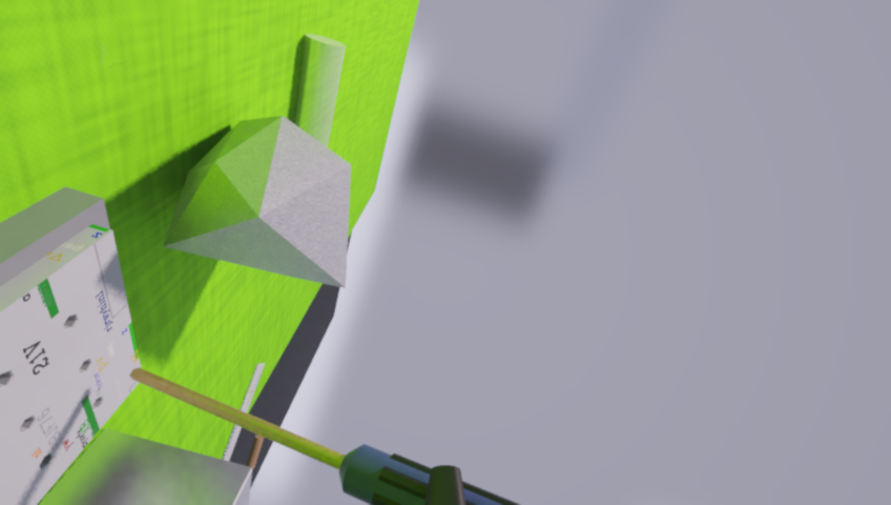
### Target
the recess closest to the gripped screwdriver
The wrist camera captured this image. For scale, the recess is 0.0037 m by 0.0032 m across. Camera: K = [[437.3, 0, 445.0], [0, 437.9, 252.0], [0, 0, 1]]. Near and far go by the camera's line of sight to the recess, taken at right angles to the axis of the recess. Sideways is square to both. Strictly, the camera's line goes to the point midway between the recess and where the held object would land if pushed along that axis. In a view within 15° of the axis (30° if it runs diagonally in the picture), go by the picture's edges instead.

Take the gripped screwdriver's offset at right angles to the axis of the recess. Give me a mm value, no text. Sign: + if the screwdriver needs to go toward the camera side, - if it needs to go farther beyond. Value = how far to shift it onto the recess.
4
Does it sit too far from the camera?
Yes.
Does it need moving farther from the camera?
No.
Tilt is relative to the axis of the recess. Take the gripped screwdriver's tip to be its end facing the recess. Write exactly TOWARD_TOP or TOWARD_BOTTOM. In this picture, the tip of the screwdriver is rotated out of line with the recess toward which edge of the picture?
TOWARD_TOP
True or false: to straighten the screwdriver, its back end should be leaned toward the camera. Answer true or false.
false
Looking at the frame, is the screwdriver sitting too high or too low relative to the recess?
Too high
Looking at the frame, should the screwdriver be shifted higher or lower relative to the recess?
Lower
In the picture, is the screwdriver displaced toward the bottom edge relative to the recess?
No
